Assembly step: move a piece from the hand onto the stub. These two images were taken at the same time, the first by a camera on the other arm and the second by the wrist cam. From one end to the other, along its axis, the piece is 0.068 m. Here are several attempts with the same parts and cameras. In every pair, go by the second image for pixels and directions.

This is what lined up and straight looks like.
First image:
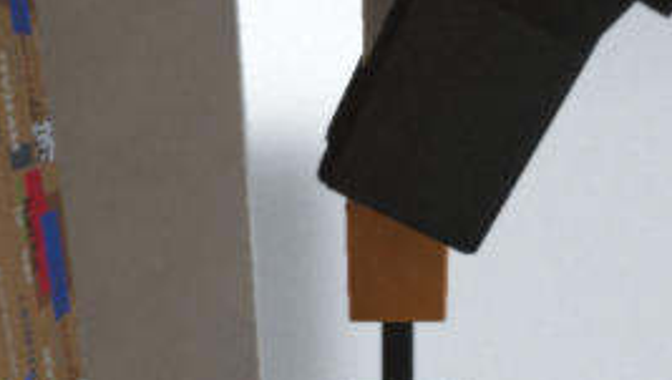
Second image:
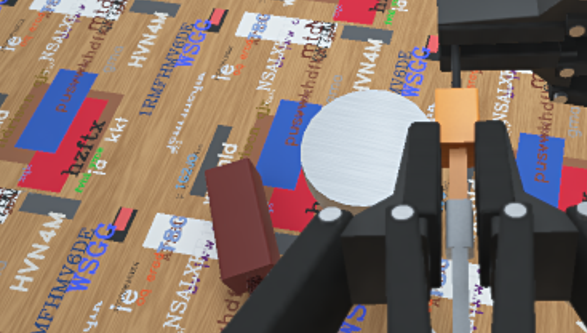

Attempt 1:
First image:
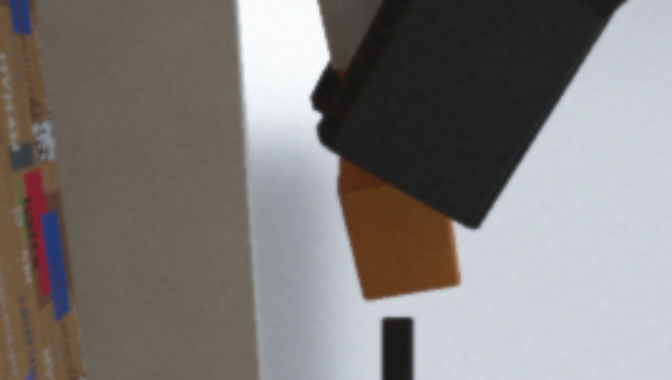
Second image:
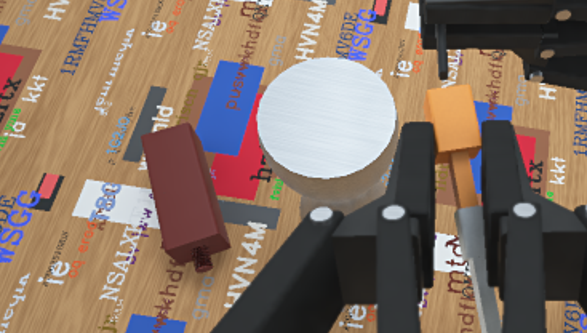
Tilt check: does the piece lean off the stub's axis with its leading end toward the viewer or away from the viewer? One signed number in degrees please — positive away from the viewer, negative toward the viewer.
-11
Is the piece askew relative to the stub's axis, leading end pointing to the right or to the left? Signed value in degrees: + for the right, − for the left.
-7
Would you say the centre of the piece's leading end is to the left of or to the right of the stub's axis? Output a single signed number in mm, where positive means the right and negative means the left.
0
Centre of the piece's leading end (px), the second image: (445, 95)
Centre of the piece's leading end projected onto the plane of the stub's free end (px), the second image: (444, 72)

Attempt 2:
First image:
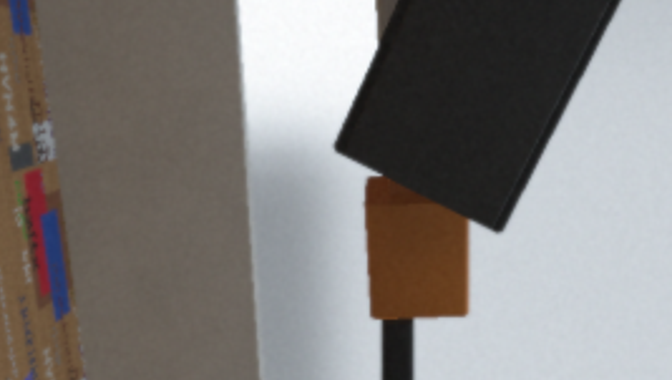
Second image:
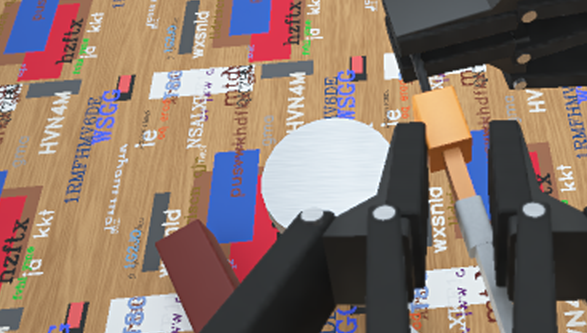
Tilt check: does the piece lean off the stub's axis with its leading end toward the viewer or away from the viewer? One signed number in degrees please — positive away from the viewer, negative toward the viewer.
-2
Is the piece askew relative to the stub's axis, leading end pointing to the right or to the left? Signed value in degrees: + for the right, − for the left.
-1
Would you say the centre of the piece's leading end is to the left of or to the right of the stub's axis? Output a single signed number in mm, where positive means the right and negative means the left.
1
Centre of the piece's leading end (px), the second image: (433, 104)
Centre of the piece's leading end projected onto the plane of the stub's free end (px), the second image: (430, 95)

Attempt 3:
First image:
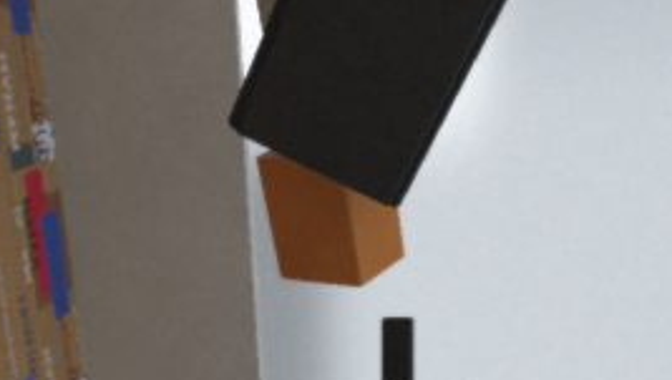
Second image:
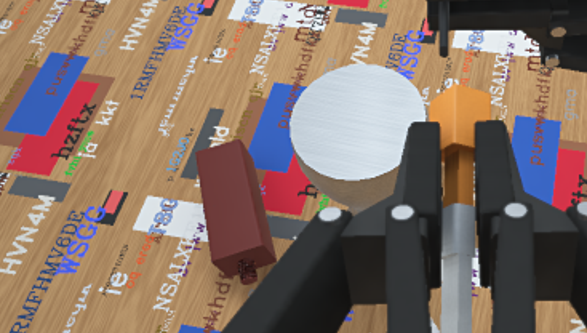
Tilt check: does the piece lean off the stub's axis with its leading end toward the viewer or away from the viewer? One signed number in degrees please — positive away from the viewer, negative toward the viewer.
-8
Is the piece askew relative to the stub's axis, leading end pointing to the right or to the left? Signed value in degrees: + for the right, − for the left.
2
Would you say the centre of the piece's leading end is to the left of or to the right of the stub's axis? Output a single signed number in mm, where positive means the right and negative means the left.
4
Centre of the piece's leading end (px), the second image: (459, 98)
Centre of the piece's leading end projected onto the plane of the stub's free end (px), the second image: (459, 68)

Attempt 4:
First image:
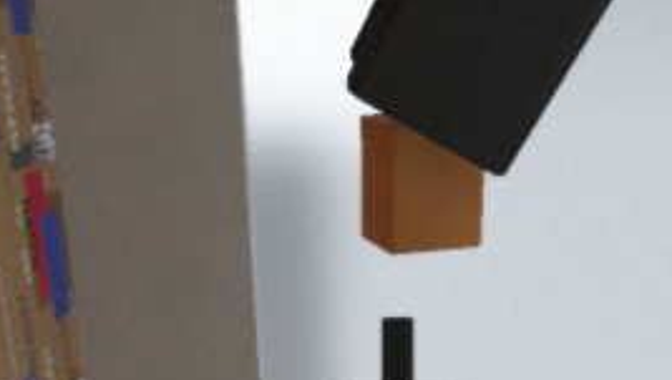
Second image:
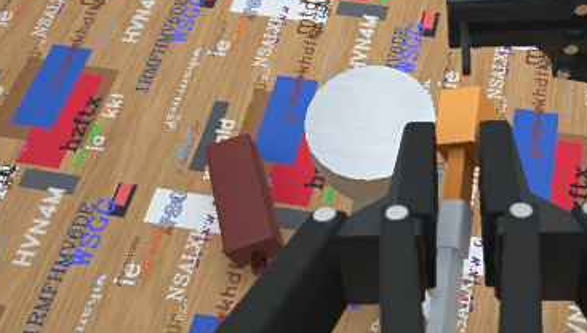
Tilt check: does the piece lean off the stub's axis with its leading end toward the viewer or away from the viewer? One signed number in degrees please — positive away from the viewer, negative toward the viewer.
1
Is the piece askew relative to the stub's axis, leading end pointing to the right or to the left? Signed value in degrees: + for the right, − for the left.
8
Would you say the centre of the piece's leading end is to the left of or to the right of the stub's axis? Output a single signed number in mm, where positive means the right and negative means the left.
0
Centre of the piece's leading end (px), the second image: (468, 101)
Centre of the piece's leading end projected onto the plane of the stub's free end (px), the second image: (467, 64)

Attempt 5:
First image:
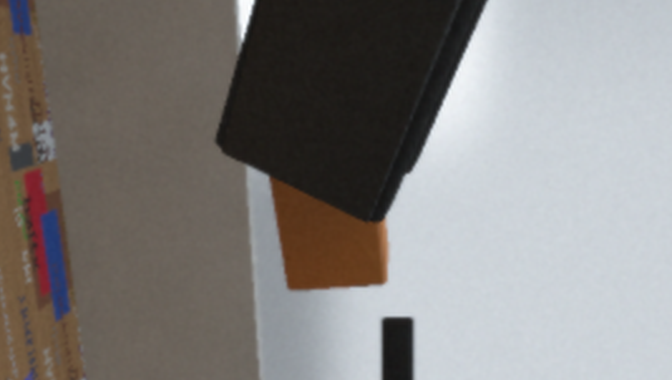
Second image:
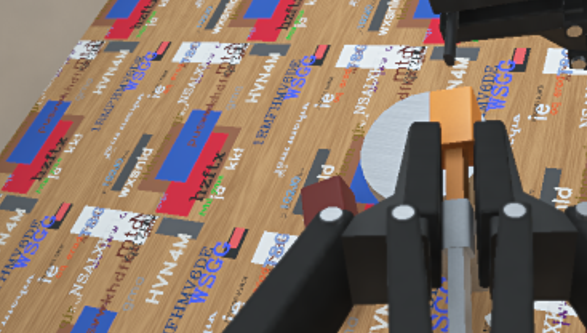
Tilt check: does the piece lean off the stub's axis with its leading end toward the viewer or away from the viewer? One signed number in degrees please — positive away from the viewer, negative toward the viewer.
-3
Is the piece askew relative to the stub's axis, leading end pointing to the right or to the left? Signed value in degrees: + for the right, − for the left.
-5
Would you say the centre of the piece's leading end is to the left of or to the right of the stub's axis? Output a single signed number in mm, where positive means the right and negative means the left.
3
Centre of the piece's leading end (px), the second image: (456, 102)
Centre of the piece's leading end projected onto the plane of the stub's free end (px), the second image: (457, 79)
